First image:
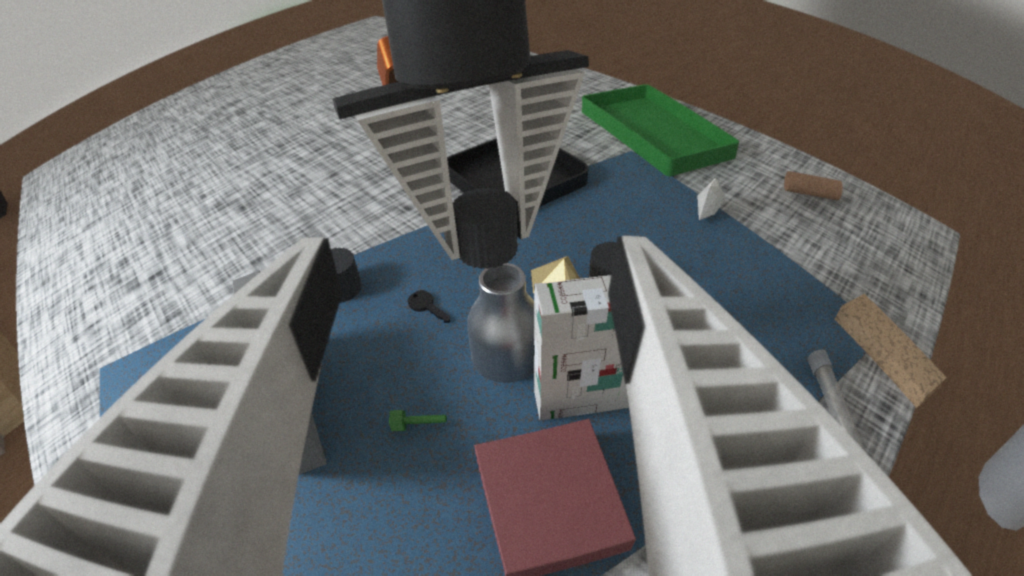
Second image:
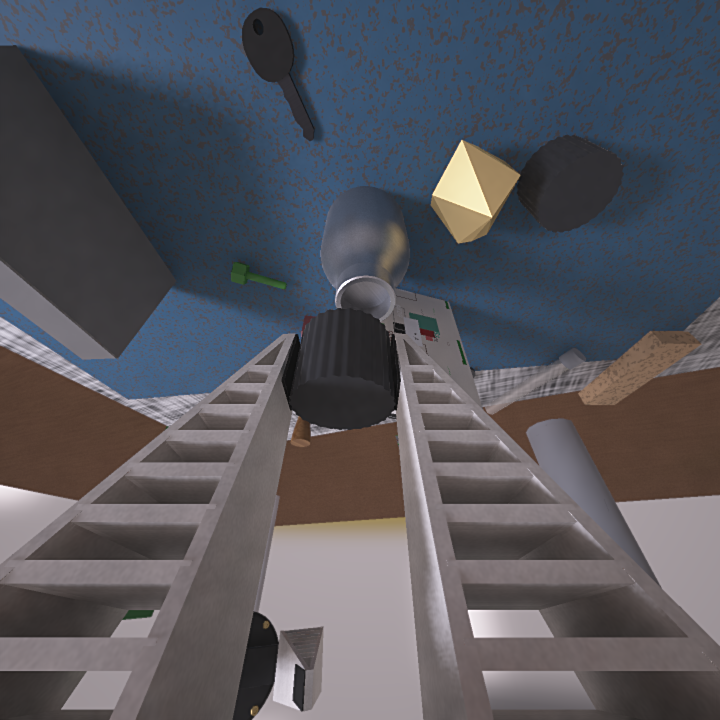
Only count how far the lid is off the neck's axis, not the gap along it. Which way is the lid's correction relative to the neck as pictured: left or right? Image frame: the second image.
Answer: Right
